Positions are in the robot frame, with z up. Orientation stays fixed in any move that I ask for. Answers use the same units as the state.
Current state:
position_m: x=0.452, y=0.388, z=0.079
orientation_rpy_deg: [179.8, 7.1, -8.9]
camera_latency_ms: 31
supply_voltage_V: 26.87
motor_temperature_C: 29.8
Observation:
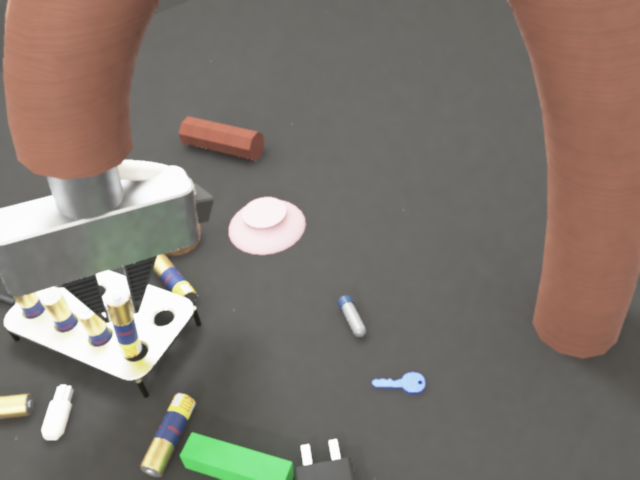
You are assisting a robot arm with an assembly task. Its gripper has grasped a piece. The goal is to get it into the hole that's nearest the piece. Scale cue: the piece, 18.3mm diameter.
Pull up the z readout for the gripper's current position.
0.079 m
